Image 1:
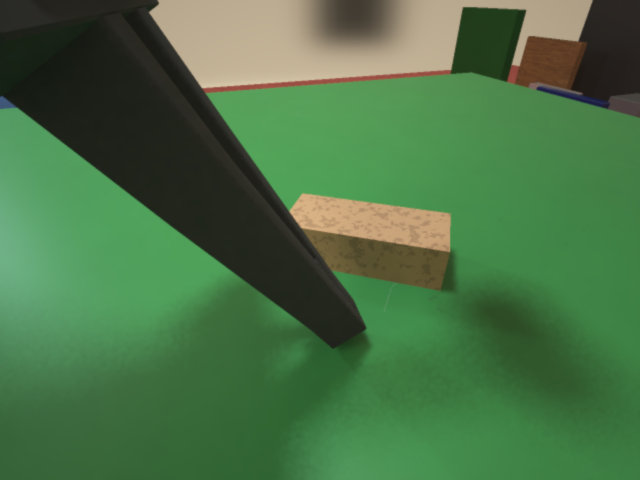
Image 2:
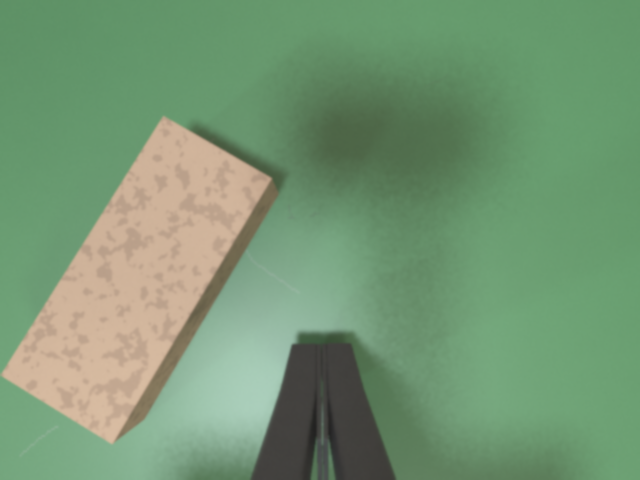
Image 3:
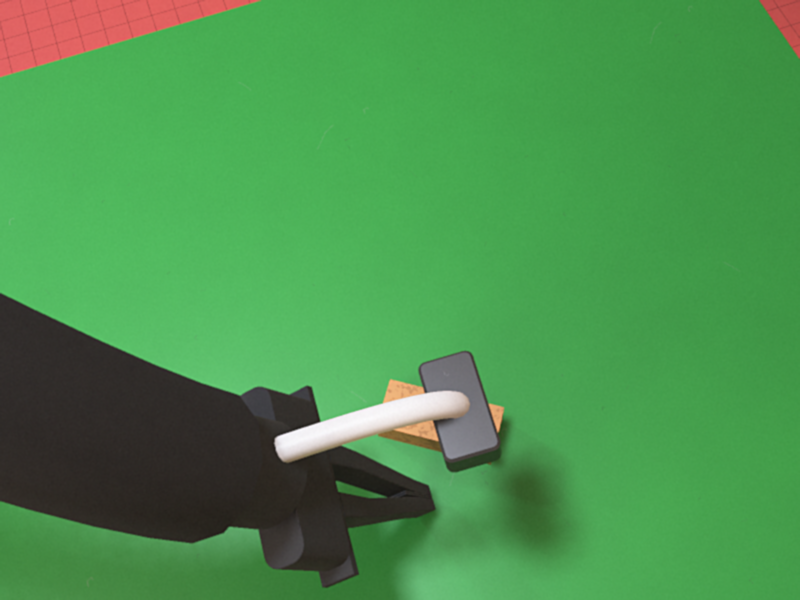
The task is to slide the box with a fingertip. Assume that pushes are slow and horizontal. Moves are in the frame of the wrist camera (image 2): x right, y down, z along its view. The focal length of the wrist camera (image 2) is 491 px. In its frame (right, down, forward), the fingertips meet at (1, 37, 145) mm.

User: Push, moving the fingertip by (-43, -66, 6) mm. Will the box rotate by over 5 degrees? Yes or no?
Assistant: Yes
